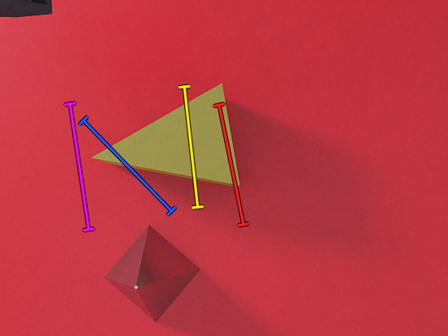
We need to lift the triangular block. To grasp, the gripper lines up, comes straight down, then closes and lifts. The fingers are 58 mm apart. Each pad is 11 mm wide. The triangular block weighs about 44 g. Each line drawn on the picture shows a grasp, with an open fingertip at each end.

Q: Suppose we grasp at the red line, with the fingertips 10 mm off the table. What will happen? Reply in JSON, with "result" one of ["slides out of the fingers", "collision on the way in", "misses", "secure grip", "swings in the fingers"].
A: {"result": "collision on the way in"}
